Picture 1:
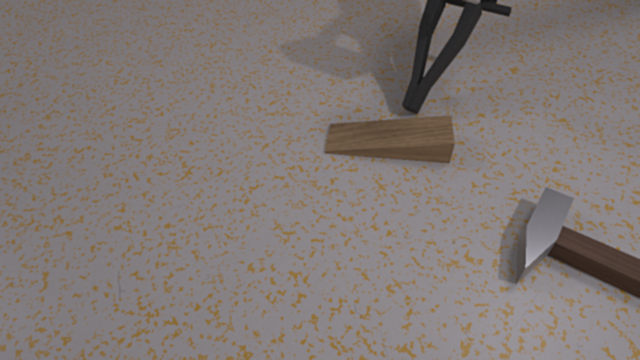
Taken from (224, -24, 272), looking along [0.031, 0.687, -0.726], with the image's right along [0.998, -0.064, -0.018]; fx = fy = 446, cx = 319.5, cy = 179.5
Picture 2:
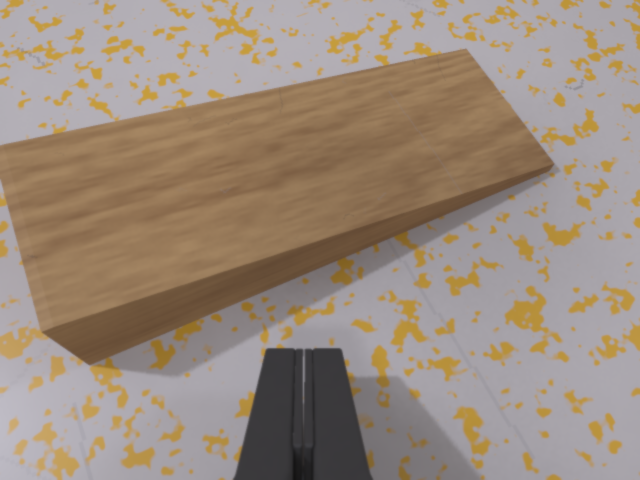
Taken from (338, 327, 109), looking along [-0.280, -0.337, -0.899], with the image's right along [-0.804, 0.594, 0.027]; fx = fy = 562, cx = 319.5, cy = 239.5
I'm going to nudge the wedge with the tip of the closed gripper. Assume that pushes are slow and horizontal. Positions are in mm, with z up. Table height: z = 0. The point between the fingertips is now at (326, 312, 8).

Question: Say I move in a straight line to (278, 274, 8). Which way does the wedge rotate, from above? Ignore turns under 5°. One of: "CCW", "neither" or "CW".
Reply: CCW

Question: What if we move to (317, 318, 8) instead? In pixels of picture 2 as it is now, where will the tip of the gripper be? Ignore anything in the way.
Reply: (368, 388)
